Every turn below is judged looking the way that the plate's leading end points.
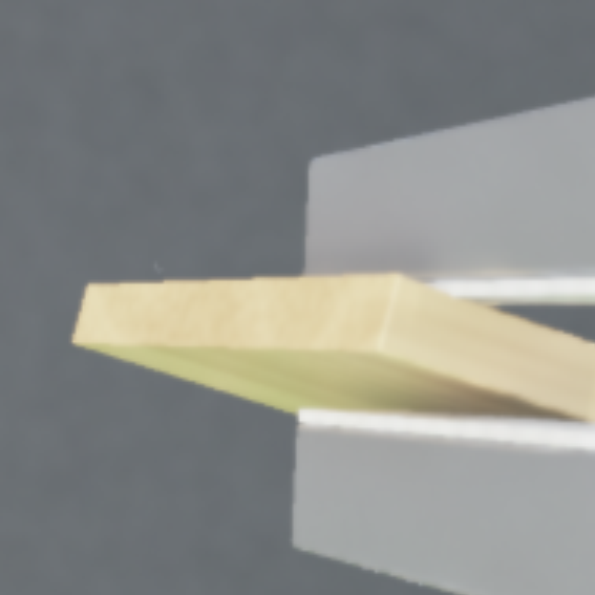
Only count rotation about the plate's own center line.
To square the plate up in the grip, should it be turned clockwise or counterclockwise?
Counterclockwise
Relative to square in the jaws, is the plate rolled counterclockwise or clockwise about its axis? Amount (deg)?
14° clockwise
